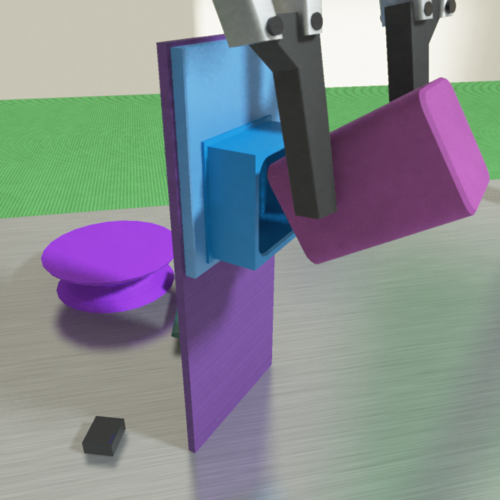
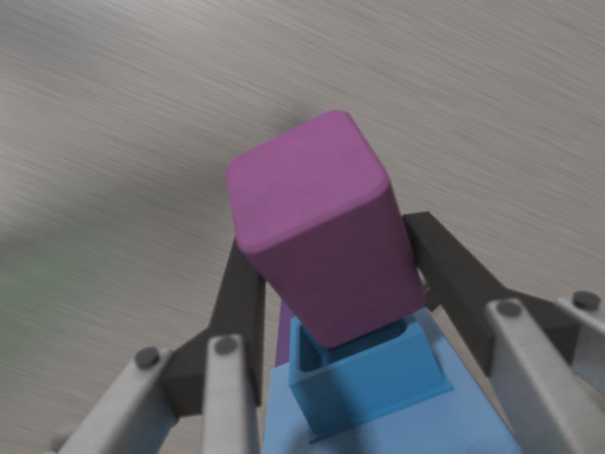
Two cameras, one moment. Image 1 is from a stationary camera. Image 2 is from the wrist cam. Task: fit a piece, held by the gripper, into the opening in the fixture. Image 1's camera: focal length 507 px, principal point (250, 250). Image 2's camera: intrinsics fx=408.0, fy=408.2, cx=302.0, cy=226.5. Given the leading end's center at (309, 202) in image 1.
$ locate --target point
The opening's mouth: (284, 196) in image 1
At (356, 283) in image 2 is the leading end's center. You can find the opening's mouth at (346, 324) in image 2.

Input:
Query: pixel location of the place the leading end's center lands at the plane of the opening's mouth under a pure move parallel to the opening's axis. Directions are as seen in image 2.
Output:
(371, 319)

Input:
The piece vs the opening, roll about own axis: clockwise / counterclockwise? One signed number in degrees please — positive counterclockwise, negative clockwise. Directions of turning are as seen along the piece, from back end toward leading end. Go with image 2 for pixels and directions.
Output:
0

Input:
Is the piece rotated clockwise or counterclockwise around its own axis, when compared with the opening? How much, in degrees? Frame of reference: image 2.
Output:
0°

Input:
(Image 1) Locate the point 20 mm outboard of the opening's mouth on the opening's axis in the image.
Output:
(330, 206)

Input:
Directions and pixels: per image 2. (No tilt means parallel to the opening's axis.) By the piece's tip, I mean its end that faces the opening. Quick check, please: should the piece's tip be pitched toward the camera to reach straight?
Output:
Yes

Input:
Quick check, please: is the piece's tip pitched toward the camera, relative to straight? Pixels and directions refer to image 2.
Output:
No

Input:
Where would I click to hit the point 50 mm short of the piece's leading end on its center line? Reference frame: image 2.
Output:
(305, 188)

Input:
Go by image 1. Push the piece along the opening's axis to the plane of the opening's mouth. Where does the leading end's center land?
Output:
(273, 195)

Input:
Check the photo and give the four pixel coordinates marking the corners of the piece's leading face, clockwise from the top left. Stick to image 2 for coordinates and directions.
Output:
(297, 266), (384, 227), (427, 305), (323, 349)

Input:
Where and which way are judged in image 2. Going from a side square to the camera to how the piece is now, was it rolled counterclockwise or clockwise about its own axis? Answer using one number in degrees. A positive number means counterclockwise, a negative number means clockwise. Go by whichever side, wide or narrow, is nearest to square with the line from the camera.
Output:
-4

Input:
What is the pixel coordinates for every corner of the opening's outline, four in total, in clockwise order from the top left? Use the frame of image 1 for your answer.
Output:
(260, 162), (308, 137), (303, 223), (259, 259)

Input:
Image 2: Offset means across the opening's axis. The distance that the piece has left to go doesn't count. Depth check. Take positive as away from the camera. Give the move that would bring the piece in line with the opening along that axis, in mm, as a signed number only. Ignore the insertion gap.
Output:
+4.3

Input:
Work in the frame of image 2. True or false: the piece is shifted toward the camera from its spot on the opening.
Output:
True

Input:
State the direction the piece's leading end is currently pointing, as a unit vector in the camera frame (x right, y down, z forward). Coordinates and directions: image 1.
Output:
[-0.74, 0.28, 0.61]

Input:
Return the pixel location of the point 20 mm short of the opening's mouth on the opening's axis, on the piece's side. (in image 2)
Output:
(325, 278)

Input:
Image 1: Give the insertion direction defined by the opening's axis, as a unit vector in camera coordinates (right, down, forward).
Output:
[-0.85, -0.24, 0.46]

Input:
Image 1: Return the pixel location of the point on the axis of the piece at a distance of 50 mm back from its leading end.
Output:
(439, 149)

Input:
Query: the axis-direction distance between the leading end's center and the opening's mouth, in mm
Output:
15.1 mm
